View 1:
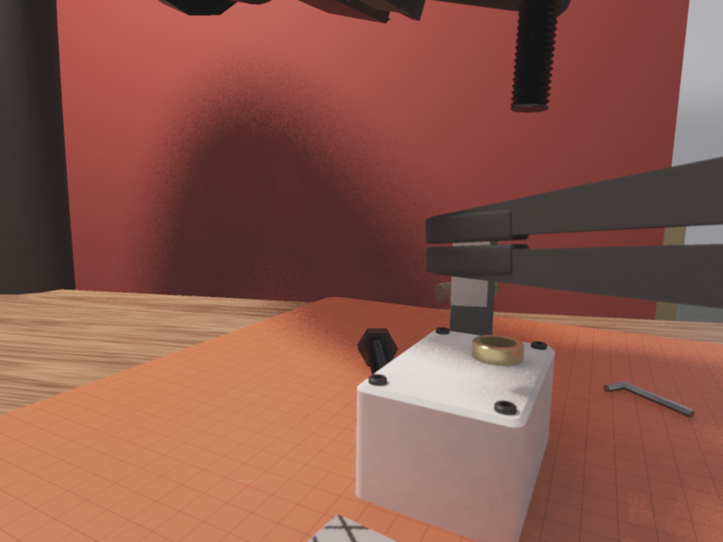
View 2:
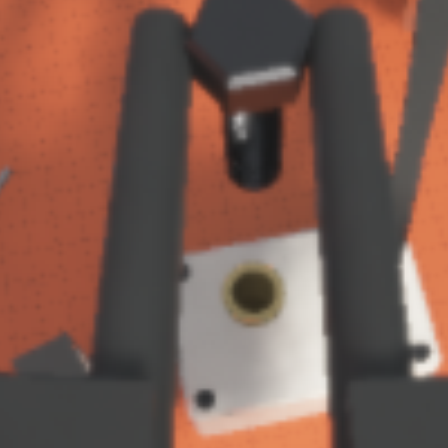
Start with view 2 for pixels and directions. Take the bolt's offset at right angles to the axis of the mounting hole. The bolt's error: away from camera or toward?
Away from the camera.
